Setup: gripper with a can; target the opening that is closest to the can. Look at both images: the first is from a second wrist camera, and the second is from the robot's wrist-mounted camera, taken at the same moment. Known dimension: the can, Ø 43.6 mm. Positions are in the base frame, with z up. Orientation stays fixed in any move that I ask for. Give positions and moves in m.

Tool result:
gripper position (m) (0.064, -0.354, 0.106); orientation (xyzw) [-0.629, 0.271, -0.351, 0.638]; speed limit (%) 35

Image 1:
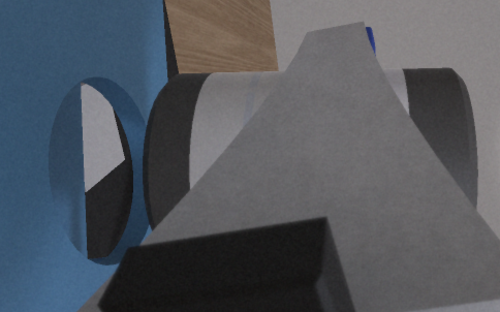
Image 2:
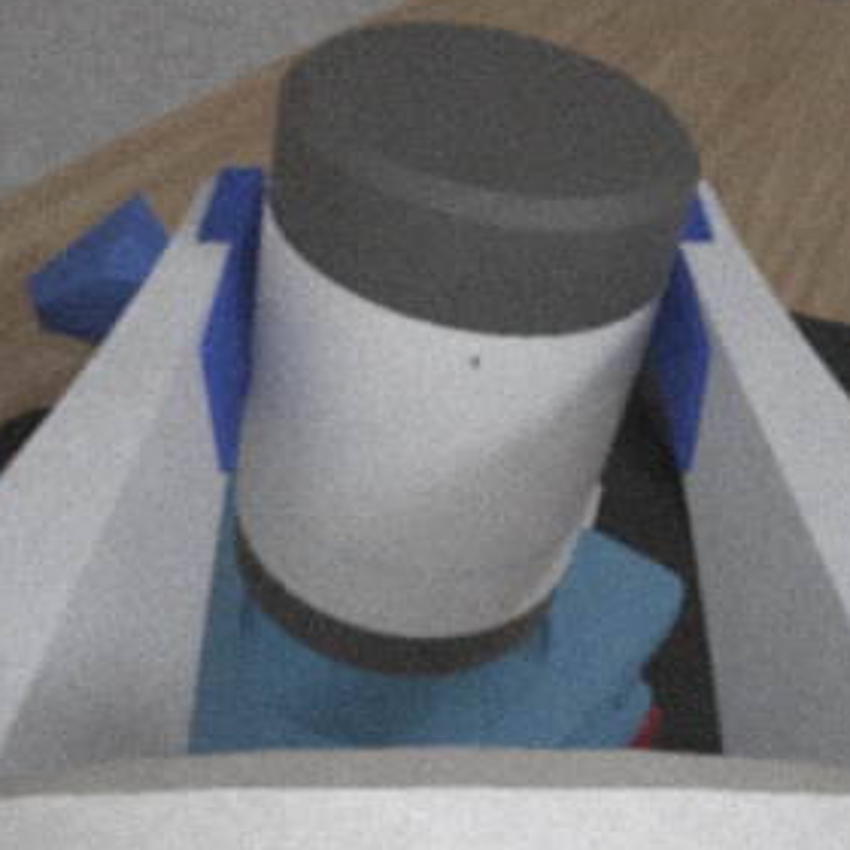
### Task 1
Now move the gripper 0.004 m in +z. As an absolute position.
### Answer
(0.064, -0.354, 0.110)
